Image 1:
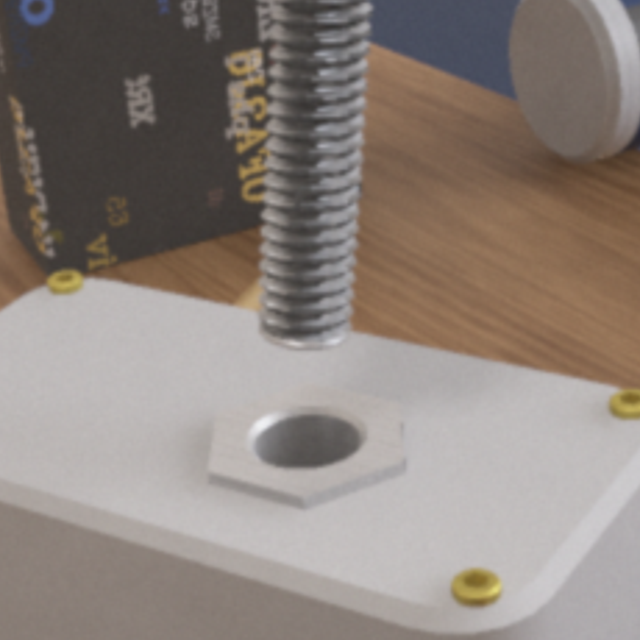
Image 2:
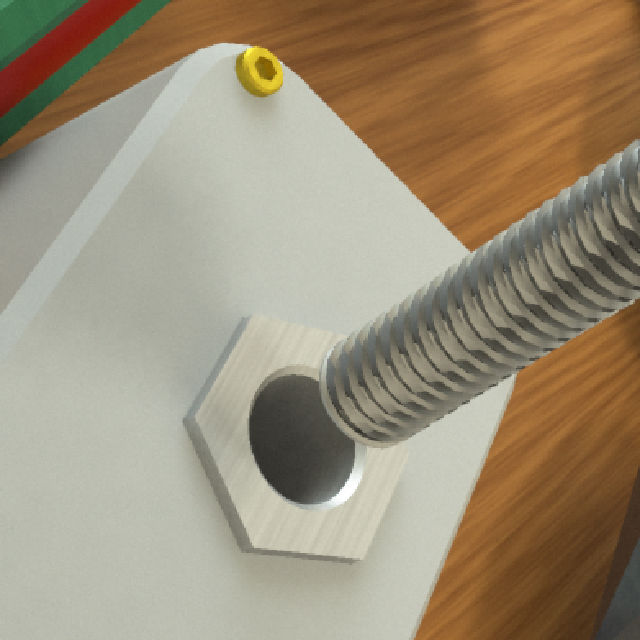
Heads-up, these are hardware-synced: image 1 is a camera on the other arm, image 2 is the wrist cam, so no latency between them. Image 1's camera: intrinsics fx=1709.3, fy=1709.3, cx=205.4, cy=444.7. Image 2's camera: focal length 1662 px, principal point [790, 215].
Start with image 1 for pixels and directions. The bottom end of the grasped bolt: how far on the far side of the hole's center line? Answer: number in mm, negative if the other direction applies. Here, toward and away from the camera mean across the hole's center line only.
3.1
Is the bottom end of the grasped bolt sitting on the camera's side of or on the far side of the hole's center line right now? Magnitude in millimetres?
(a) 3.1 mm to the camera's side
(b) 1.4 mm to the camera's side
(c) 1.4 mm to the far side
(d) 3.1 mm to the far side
d
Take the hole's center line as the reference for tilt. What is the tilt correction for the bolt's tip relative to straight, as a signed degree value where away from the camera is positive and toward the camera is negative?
+5°
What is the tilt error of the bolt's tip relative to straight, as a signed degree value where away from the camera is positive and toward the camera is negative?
-5°
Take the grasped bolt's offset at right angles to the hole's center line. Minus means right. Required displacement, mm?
0.7 mm
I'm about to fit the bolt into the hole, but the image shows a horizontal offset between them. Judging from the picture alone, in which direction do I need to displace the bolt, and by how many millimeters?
Left, 0.7 mm.
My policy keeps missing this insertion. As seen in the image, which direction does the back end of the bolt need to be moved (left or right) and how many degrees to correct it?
Left, 8 degrees
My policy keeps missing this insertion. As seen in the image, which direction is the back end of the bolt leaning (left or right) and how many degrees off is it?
Right, 8 degrees
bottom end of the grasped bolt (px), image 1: [303, 333]
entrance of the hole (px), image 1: [306, 436]
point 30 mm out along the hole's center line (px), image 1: [282, 174]
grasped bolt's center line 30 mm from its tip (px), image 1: [319, 48]
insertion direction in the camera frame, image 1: [0.11, 0.85, 0.52]
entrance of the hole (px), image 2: [309, 437]
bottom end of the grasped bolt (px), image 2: [366, 395]
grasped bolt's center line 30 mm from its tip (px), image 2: [614, 236]
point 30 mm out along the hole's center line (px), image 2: [567, 345]
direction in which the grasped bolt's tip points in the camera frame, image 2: [-0.74, 0.44, 0.51]
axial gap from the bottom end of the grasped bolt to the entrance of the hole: 10.7 mm
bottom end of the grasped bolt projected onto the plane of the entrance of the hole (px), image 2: [279, 426]
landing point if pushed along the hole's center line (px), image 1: [311, 421]
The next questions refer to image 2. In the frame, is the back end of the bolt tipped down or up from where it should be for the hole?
up
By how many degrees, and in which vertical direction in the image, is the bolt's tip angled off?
9° down
